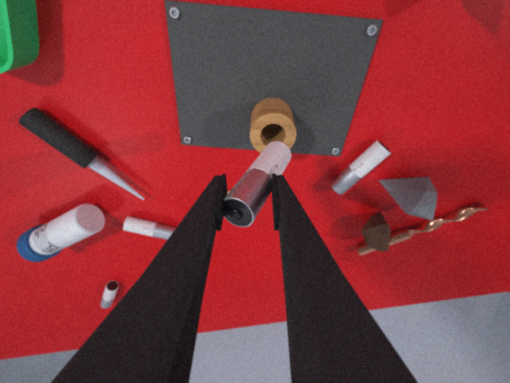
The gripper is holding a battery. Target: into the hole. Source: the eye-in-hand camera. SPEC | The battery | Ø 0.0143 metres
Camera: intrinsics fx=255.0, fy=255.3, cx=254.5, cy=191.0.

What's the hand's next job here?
Swing the battery's tail end 21° to the right and 3° further from the camera, pivoting on its leading end. Move the battery 2.1 mm to the left and 5.7 mm further from the camera. Then slide it straight in.
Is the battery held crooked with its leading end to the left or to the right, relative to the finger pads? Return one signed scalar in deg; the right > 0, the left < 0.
22
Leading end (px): [278, 153]
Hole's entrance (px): [273, 135]
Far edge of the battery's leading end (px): [278, 165]
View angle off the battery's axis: 33°
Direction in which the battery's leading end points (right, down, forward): [0.38, -0.56, 0.73]
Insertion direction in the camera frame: [0.02, -0.62, 0.79]
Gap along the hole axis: 33.2 mm
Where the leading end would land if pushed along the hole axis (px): [275, 127]
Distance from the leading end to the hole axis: 6.1 mm
